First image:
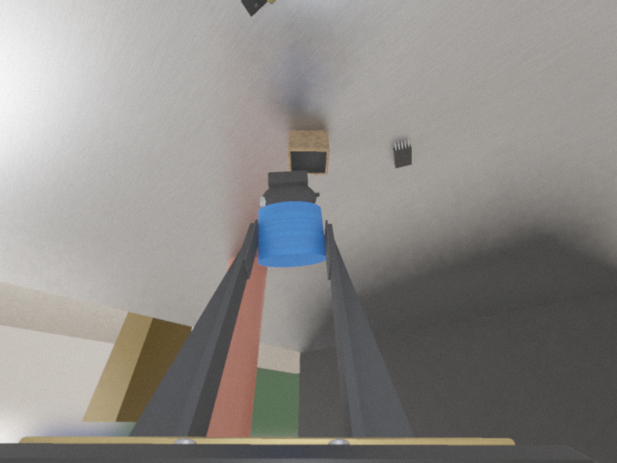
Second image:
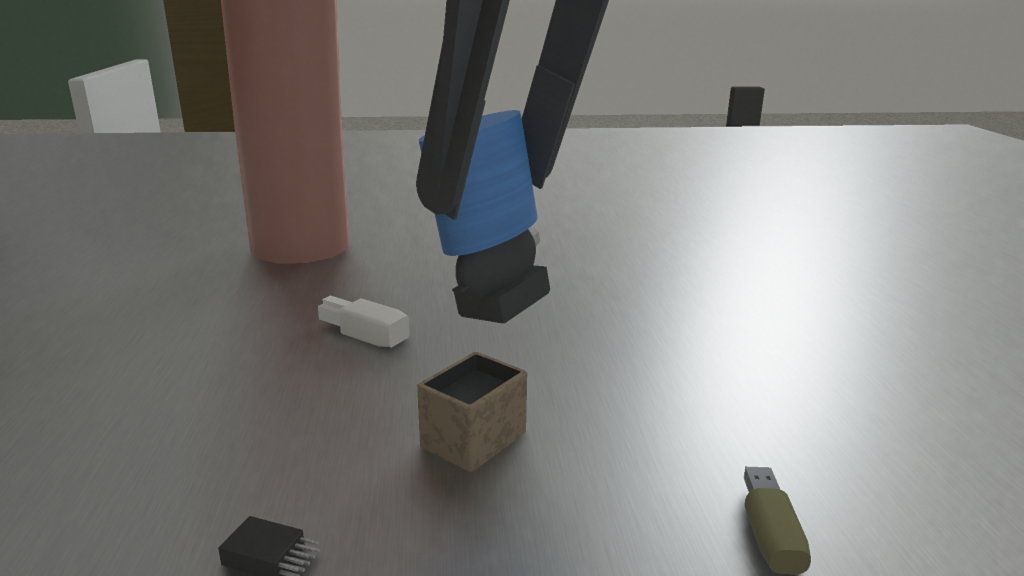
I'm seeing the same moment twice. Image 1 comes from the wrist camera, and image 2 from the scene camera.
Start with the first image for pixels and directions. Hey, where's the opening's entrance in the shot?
[308, 162]
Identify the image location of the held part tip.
[288, 180]
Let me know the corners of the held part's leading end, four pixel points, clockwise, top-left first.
[268, 172], [306, 170], [305, 187], [271, 189]
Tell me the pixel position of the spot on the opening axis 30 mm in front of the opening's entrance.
[308, 190]
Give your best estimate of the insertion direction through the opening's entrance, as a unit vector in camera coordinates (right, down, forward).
[0.00, -0.80, 0.60]
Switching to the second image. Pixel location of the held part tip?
[505, 304]
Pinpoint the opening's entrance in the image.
[473, 377]
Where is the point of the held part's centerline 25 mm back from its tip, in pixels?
[492, 234]
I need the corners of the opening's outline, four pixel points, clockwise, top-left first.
[422, 384], [475, 353], [521, 371], [469, 405]
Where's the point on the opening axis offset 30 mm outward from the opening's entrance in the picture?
[472, 296]
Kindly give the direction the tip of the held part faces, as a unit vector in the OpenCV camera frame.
[0.17, 0.92, 0.36]
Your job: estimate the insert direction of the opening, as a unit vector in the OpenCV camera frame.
[-0.01, 0.92, 0.40]
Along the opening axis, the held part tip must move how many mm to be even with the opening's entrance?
22.8 mm
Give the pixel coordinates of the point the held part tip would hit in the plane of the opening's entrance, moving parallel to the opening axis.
[505, 364]
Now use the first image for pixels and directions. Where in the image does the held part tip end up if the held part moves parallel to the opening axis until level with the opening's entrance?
[289, 159]
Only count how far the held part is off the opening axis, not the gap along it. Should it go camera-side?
No.
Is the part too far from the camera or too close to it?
Too close to the camera, by 1.8 mm.
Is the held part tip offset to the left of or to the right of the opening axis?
Left
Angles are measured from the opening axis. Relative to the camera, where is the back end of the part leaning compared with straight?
Away from the camera
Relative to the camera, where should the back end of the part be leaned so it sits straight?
Toward the camera
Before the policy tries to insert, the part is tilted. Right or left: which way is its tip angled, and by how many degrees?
Left, 5 degrees
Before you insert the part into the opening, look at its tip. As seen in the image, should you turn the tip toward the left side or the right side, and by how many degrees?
The right side, 5 degrees
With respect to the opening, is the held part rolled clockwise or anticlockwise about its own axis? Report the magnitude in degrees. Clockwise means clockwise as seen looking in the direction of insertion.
0 deg
